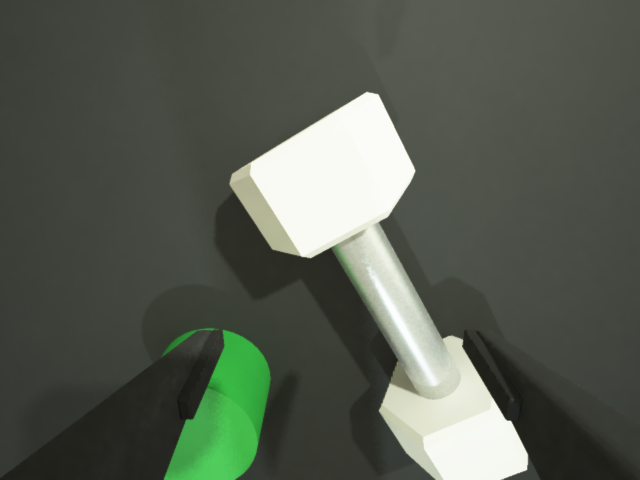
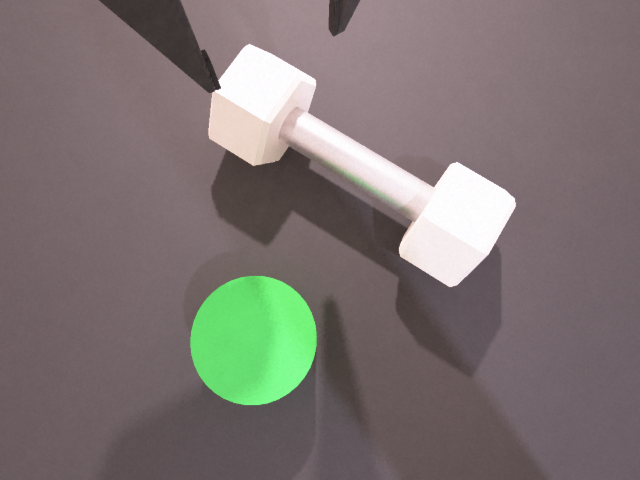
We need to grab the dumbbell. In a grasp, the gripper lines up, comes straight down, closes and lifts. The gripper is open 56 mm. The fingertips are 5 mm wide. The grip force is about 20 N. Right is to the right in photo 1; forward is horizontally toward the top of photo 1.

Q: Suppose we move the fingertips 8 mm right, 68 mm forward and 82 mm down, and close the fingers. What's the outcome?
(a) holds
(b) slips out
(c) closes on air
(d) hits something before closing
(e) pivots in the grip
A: c

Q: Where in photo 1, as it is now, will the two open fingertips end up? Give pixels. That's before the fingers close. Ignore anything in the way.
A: (284, 64) and (429, 63)

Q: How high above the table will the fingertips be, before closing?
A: 29 mm

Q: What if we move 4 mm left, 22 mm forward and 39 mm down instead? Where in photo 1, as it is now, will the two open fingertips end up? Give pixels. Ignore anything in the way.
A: (237, 205) and (414, 204)

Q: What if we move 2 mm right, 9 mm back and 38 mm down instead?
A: (261, 296) and (425, 296)

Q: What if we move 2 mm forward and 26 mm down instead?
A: (245, 280) and (432, 280)

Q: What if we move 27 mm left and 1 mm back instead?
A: (109, 341) and (345, 341)
